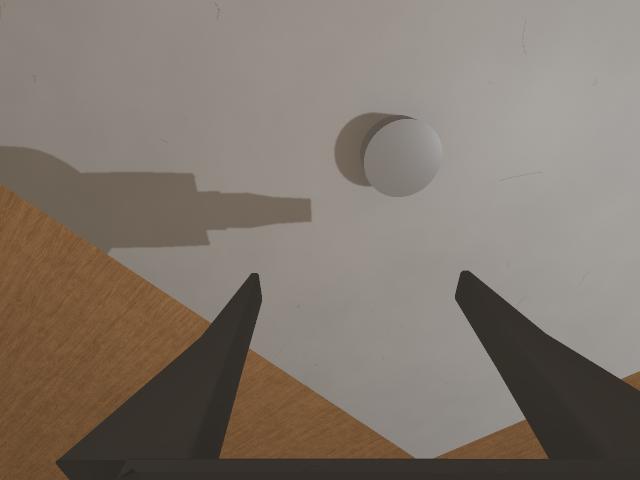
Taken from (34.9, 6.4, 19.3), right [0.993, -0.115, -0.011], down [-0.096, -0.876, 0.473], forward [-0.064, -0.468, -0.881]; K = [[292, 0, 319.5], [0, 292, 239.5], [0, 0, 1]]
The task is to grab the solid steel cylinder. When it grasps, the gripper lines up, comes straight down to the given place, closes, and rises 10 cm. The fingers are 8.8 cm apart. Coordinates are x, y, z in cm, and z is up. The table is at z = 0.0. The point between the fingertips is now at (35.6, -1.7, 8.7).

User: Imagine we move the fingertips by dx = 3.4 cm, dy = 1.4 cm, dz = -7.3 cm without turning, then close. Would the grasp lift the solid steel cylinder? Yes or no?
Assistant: No

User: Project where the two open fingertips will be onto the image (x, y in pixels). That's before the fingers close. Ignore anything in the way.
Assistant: (329, 195) and (468, 192)

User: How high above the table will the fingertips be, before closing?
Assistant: 1.4 cm

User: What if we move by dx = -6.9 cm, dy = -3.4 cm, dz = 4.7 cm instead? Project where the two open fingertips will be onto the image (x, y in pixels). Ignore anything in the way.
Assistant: (78, 449) and (309, 449)

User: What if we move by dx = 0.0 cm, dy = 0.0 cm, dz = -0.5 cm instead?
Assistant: (262, 279) and (452, 276)

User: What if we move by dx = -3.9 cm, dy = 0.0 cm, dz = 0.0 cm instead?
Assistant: (177, 293) and (369, 291)

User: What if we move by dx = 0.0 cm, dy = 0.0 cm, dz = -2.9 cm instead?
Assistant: (270, 253) and (435, 251)

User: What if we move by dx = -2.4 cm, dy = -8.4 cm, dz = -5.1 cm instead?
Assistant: (266, 338) and (384, 337)

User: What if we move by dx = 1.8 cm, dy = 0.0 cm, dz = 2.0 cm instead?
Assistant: (296, 314) and (527, 312)

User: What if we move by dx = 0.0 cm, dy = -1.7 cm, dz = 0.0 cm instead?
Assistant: (267, 314) and (453, 312)

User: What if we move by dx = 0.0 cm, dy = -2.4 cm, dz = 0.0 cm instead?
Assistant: (270, 325) and (452, 323)
